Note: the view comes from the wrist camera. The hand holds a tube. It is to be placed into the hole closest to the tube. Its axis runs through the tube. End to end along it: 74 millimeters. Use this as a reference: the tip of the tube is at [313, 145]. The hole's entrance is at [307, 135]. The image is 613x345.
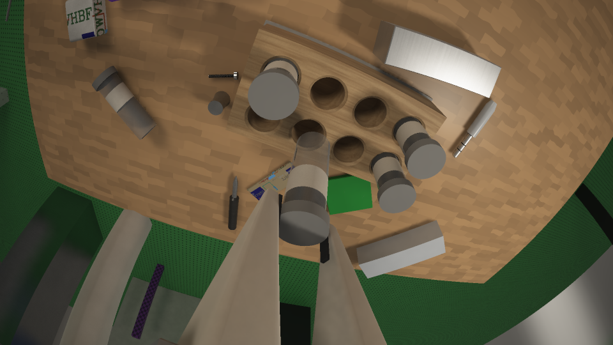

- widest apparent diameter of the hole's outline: 33 px
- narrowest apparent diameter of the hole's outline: 28 px
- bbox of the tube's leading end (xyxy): [298, 132, 328, 157]
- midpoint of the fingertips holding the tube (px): [301, 210]
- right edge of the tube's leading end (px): [328, 146]
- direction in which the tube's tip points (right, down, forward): [0.10, -0.64, 0.76]
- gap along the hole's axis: 17.1 mm
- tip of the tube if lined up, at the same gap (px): [307, 146]
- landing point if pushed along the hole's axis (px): [313, 133]
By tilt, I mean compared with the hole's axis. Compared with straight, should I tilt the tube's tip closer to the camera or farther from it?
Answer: Farther from the camera.
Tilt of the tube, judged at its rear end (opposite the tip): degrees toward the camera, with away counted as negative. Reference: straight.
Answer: -3.3°
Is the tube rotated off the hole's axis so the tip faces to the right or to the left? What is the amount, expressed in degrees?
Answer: right, 5.5°
